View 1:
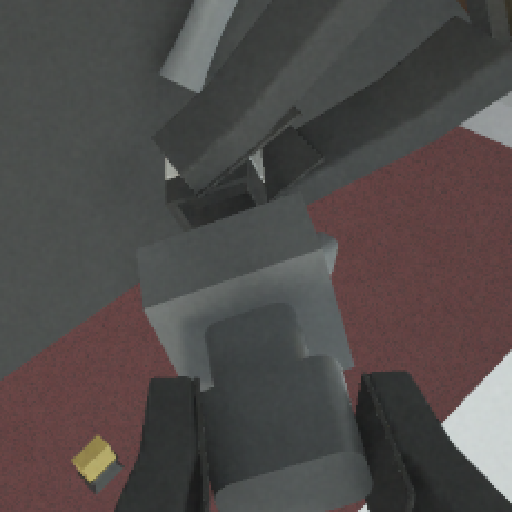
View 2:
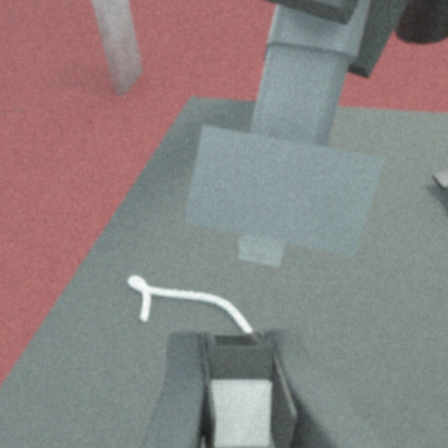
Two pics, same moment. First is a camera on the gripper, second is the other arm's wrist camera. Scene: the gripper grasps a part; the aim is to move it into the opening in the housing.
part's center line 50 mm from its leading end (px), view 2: (304, 66)
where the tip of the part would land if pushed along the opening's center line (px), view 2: (255, 342)
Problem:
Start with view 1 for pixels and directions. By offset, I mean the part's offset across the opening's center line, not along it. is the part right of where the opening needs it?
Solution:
yes
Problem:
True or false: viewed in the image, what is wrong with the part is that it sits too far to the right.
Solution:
True
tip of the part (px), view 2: (257, 256)
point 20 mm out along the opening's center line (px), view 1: (221, 262)
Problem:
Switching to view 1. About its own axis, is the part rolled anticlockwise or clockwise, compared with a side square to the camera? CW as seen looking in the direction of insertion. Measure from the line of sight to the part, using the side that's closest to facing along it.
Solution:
anticlockwise
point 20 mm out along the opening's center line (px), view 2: (237, 272)
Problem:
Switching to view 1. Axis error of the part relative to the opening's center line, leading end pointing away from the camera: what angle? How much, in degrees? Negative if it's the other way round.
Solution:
13
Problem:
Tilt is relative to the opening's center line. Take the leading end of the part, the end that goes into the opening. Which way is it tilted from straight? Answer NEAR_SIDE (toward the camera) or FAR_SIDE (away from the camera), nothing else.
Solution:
FAR_SIDE
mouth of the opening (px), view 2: (235, 338)
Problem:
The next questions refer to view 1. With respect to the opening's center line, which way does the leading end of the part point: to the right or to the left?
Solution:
left
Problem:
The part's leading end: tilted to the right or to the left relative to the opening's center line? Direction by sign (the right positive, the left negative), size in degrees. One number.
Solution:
-6
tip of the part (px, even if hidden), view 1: (234, 261)
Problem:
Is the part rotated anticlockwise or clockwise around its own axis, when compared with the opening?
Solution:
clockwise
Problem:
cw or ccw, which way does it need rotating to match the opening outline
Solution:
ccw
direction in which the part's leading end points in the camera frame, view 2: [-0.17, 0.93, 0.34]
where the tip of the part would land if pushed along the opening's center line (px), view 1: (228, 192)
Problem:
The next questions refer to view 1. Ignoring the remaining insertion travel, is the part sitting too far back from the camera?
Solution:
No.
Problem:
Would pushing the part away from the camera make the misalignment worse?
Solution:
No
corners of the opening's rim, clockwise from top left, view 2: (212, 332), (251, 332), (261, 345), (218, 345)
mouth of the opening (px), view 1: (217, 208)
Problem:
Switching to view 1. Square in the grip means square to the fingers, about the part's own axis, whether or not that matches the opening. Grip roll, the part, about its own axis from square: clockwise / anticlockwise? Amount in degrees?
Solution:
anticlockwise, 19 degrees
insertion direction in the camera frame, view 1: [-0.03, -0.86, 0.51]
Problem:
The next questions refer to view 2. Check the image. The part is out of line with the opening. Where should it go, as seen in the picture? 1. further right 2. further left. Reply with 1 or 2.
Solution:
2
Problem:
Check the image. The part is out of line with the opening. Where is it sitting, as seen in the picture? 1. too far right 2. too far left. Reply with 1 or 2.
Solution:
1
